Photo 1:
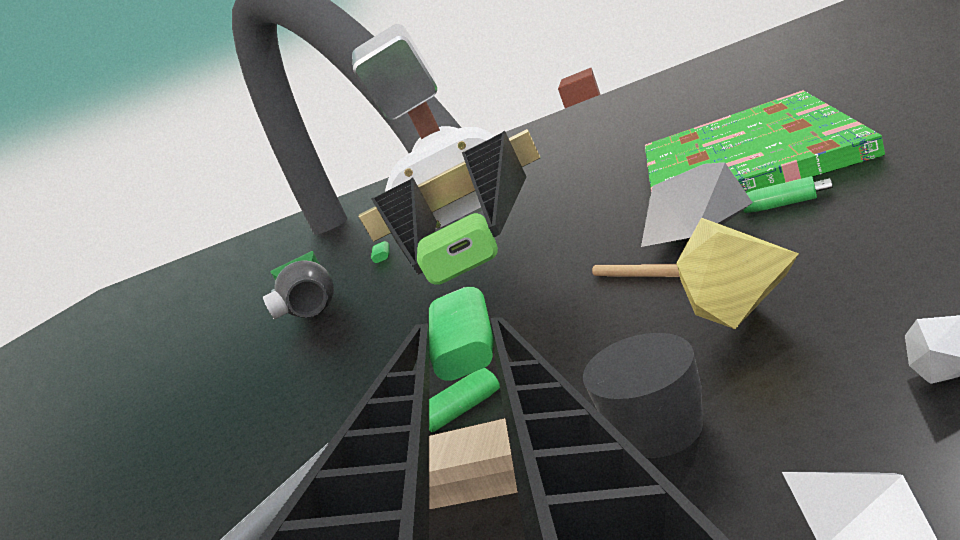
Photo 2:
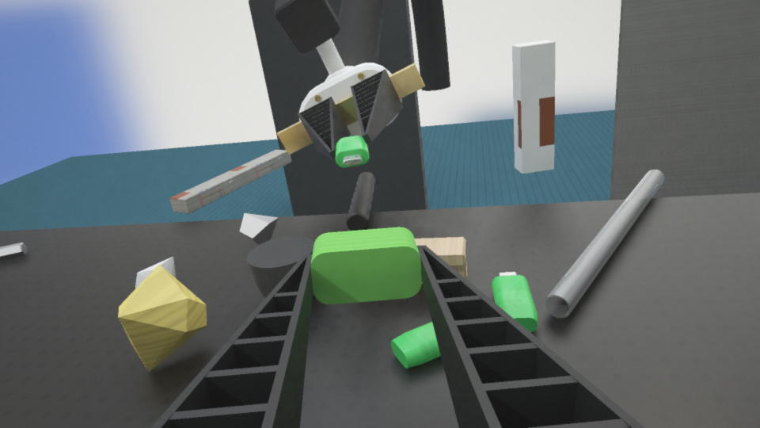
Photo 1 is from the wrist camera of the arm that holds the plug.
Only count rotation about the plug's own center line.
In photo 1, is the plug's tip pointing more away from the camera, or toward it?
Away
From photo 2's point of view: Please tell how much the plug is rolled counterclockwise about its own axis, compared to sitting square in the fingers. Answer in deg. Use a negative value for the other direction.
-18.4
